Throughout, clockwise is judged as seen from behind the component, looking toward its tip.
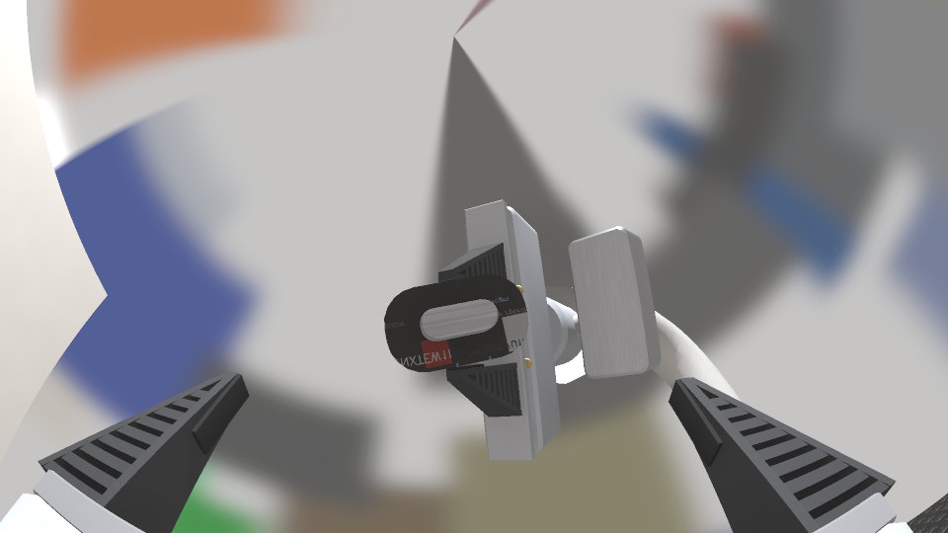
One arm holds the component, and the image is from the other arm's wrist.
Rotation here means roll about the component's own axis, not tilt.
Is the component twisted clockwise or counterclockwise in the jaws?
Clockwise
